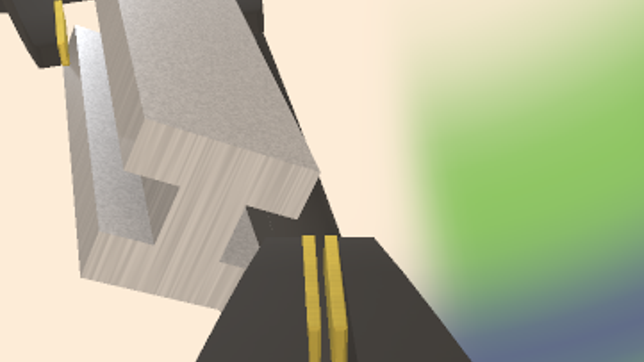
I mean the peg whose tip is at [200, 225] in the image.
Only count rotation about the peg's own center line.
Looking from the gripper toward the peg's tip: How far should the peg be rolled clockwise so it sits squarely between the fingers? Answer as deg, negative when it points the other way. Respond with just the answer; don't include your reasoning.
29.5
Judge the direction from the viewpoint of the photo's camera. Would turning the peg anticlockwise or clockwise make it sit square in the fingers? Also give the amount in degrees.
29.5 degrees anticlockwise
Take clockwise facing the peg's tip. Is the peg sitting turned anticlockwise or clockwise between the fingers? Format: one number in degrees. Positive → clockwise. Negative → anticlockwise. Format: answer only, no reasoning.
29.5
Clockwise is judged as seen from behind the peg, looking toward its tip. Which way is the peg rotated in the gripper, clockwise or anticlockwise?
Anticlockwise
